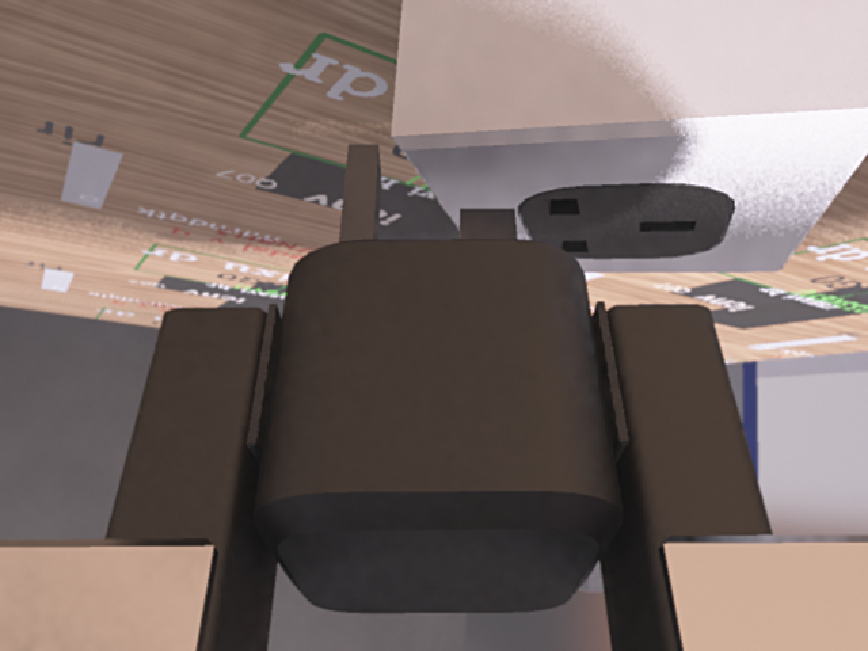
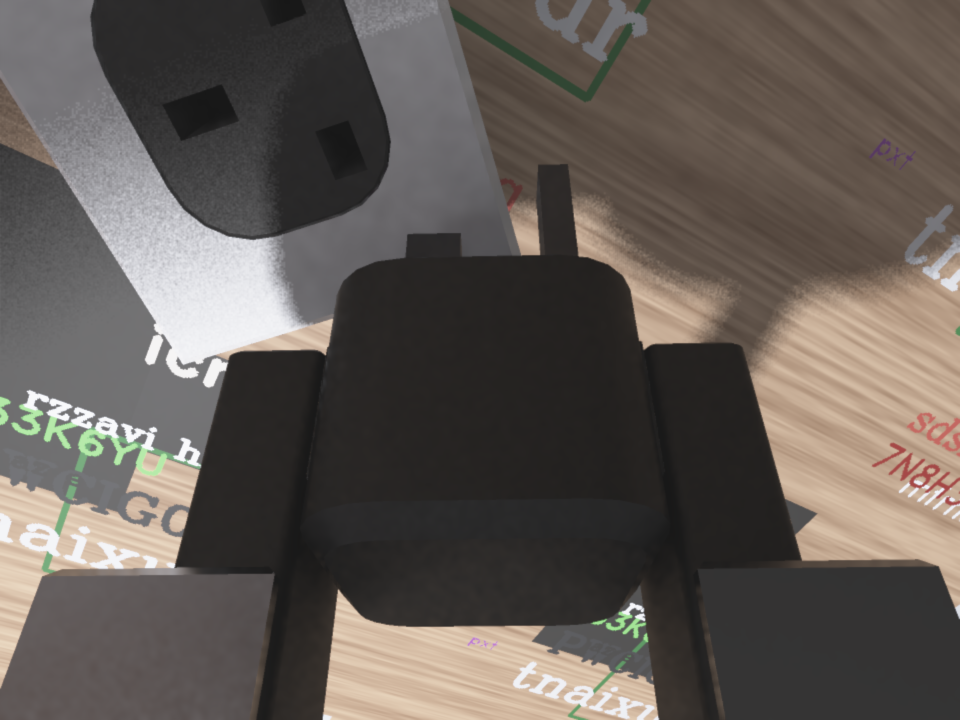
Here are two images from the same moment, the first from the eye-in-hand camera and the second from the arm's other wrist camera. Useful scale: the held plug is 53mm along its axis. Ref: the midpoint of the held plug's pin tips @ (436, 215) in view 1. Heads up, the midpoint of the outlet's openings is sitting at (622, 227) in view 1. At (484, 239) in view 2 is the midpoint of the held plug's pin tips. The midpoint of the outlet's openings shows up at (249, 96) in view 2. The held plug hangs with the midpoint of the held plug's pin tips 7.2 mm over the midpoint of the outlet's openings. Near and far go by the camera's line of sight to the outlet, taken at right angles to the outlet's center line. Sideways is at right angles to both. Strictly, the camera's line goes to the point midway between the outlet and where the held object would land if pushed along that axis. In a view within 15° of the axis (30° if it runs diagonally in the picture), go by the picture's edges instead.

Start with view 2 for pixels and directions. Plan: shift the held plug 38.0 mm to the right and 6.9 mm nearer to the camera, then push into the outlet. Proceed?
Not yet. That move goes the wrong way. Swing the held plug's rear end 5 degrees to the left and 24 degrees nearer to the camera, pivoting on its leading end. Roll it 14 degrees anticlockwise, as seen from its rear end. Move the held plug 38.0 mm to the left and 6.9 mm nearer to the camera. Then slide it straight in.
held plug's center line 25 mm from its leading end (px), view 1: (437, 358)
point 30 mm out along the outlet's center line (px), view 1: (619, 395)
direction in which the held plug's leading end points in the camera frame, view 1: [0.00, -0.82, 0.57]
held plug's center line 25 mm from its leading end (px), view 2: (485, 376)
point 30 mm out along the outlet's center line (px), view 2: (183, 145)
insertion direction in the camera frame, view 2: [-0.07, -0.52, 0.85]
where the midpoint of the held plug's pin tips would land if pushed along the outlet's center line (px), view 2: (481, 223)
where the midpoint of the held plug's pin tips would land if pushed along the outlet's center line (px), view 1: (439, 170)
